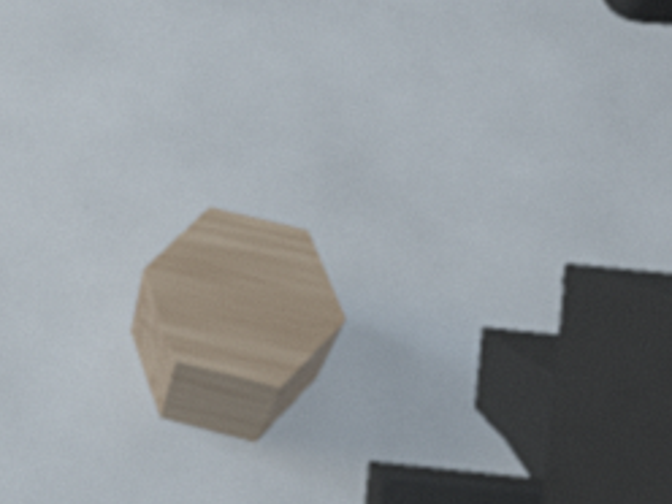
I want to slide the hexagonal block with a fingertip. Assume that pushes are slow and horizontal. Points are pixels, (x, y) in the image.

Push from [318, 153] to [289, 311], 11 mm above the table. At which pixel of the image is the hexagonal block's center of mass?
[232, 325]

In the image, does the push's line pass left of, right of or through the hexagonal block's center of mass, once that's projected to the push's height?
Right of it

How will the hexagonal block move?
It slides, and turns clockwise by about 45° (seen from above).
